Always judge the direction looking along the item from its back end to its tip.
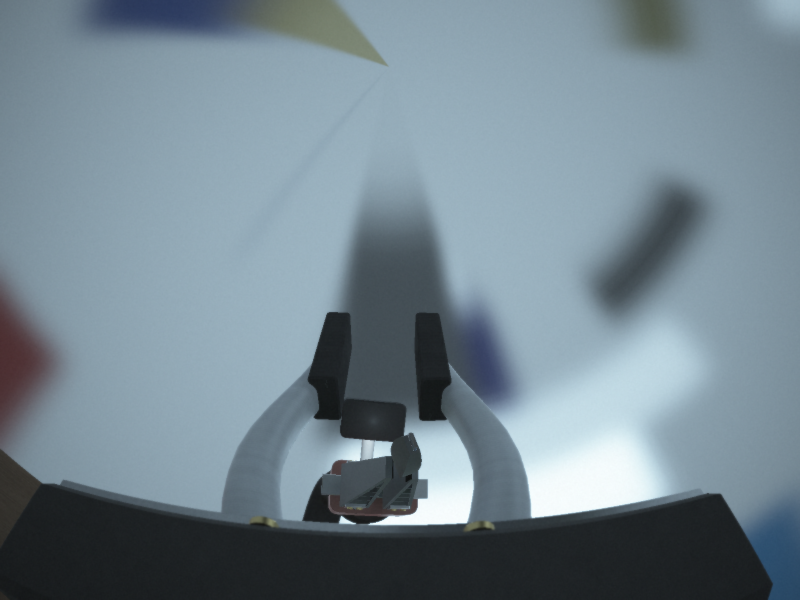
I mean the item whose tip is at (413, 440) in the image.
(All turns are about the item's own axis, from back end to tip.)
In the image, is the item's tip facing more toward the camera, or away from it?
Toward

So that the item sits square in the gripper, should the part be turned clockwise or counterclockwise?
Counterclockwise
